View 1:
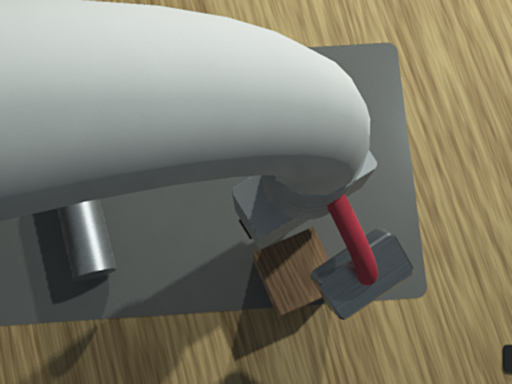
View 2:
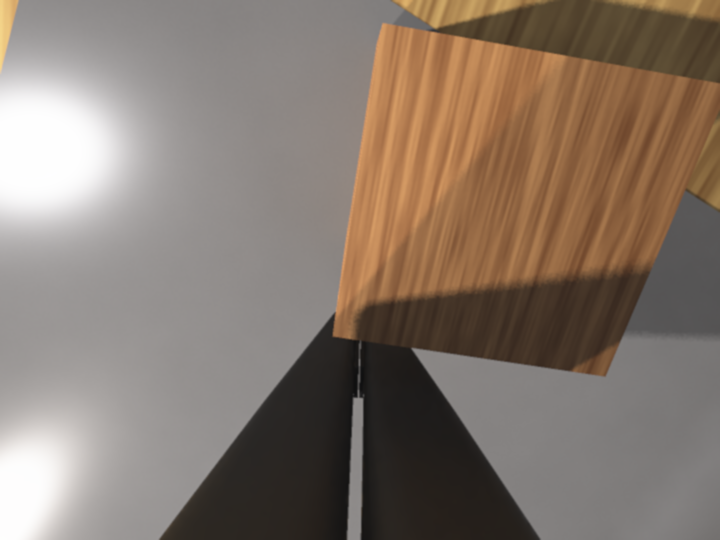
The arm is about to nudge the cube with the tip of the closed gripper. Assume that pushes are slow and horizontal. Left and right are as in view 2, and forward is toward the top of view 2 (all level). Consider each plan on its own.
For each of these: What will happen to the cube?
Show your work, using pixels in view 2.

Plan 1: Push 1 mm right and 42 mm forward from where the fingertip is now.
Center of mass: (476, 189)
Path: (360, 323) to (364, 186)
Looking along the push, its line passes 27 mm left of the center of mass.
Pushing on the left turns it clockwise.
Answer: It slides, and turns clockwise by about 25° (seen from above).

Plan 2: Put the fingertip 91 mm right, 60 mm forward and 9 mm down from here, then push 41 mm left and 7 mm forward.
Center of mass: (476, 189)
Path: (697, 116) to (547, 90)
Looking along the push, its line passes 25 mm right of the center of mass.
Pushing on the right turns it counterclockwise.
Answer: It slides, and turns counterclockwise by about 30° (seen from above).
